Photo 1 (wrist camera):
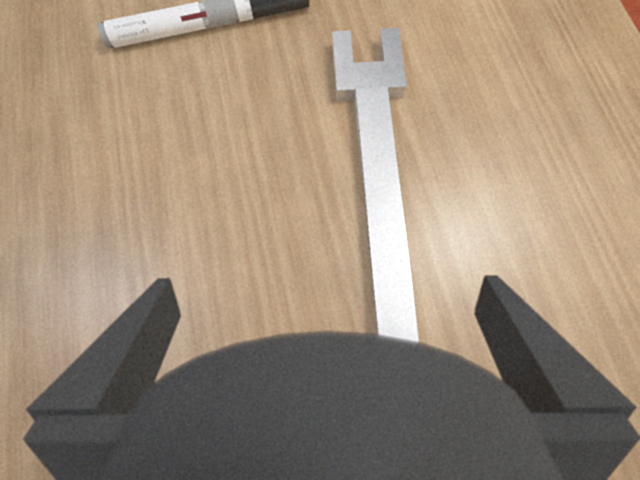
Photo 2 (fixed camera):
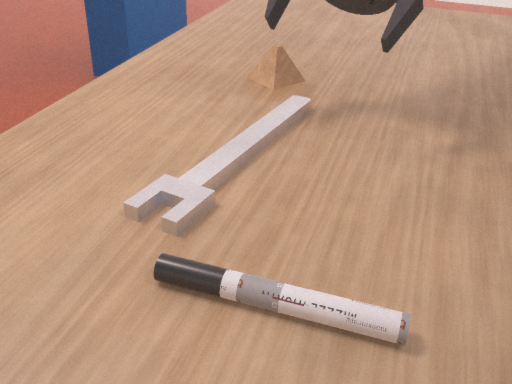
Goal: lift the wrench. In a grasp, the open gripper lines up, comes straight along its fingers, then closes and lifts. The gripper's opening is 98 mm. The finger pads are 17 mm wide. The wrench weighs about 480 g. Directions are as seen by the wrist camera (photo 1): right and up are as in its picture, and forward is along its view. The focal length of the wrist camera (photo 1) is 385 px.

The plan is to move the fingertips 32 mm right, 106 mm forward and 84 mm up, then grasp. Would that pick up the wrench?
Yes.
